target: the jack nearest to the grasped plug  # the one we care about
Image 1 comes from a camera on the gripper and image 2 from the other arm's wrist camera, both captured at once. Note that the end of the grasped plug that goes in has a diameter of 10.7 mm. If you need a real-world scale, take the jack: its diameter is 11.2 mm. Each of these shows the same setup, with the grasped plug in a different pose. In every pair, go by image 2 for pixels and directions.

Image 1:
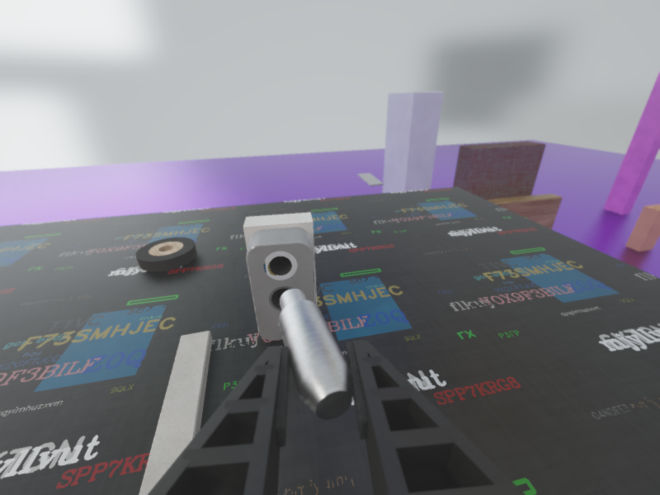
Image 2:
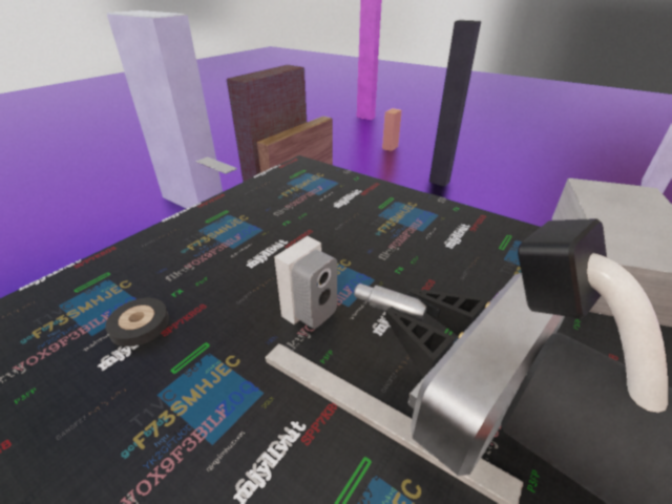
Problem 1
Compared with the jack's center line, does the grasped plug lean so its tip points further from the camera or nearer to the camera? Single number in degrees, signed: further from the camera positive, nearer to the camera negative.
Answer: -7

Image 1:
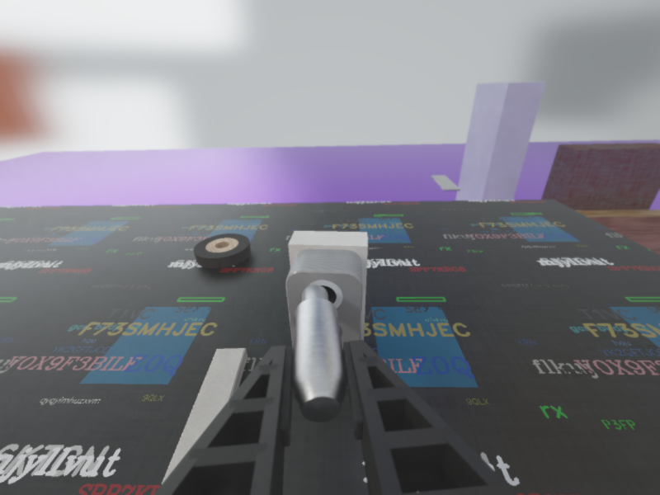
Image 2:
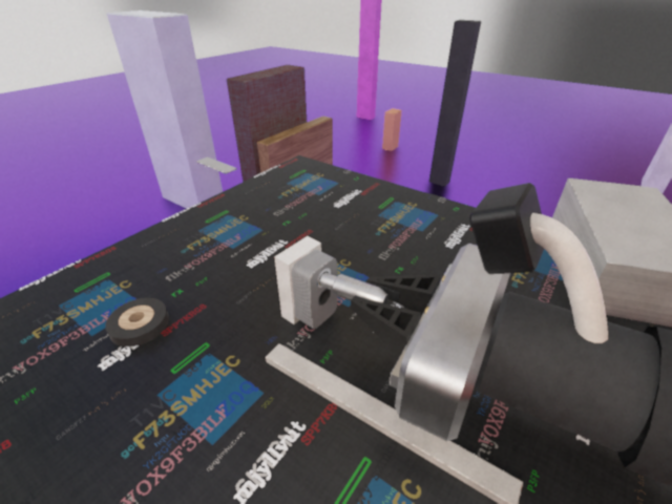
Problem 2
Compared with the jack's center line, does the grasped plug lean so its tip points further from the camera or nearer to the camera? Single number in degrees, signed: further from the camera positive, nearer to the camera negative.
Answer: -6
